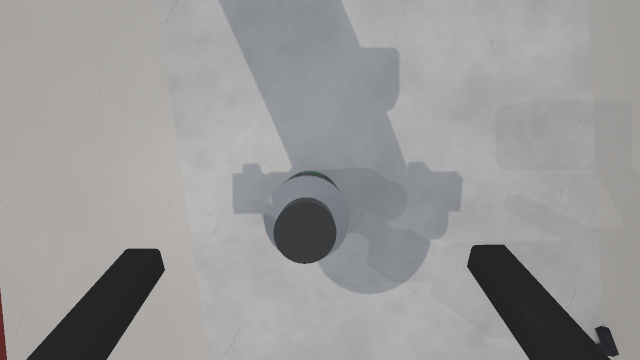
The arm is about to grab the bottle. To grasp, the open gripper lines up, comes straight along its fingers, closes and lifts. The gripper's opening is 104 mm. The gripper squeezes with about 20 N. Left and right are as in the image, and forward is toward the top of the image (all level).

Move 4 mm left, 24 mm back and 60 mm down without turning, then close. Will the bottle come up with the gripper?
No
